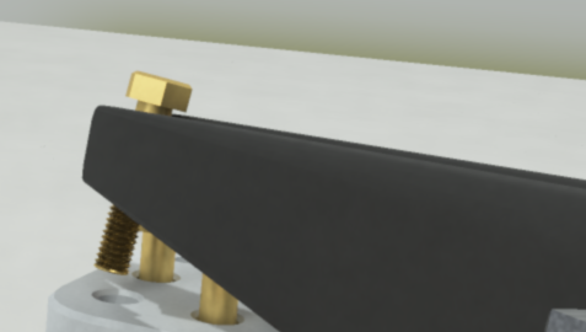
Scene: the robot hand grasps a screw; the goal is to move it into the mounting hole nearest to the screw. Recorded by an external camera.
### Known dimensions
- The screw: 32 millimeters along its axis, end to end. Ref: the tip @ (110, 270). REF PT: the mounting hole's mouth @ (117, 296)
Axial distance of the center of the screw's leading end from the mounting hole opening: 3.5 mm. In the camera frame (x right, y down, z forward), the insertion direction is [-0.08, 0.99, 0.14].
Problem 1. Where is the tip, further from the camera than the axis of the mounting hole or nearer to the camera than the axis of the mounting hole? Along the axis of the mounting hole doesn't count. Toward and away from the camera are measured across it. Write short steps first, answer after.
Tip at (110, 270), mounting hole at (117, 296)
Gap along the axis ≈ 3.5 mm
Pushed straight in, it lands at (109, 291)
Its miss has a component of 3.9 px further from the camera
Scale that way ≈ 1.77 px/mm
Offset = 3.9 / 1.77 = 2.2 mm
Final answer: further
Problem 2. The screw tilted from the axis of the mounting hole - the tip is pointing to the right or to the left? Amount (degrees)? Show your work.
Tip at (110, 270)
30 mm back along its center line: (159, 88)
If it were straight, that would be at (125, 83)
The difference has a component of 35.0 px to the right
At about 6.36 px/mm, that's 35.0 / 6.36 = 5.5 mm
Its top leans asin(5.5 / 30) = 11° that way, so its tip points to the left
Final answer: left, 11°
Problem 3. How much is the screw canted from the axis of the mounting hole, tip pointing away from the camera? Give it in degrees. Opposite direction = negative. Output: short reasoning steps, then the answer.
If it were straight, the screw would be seen about 75° from end-on
It's seen about 82° from end-on
Its top leans 82 - 75 = 7° further from the camera, so its tip points nearer to the camera
Final answer: -7
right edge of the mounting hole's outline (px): (139, 298)
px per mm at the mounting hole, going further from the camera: 1.8
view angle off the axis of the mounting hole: 74°
